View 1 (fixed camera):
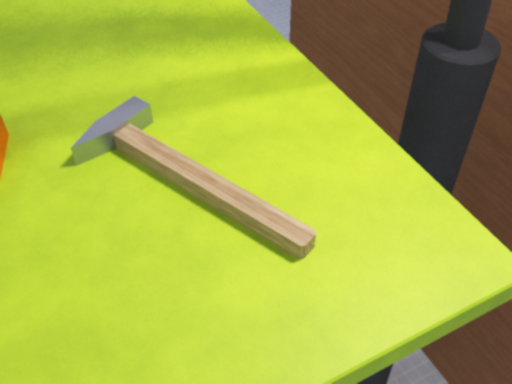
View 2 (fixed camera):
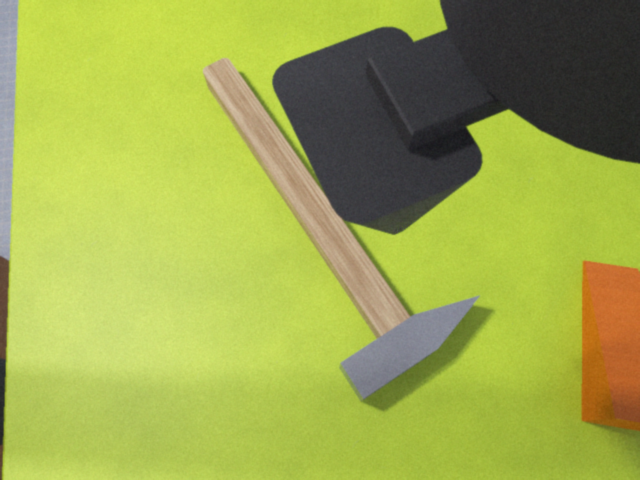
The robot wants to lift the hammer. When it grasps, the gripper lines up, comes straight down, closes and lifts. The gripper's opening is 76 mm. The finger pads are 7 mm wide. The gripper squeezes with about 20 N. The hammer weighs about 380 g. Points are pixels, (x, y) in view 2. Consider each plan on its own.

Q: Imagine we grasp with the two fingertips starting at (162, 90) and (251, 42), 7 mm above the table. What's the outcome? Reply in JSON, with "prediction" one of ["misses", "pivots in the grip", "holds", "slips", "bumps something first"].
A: {"prediction": "misses"}

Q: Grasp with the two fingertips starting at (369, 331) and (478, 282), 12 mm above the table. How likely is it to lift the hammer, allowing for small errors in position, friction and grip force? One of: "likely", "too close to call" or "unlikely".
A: likely

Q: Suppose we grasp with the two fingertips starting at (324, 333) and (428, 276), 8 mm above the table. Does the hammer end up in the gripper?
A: Yes.
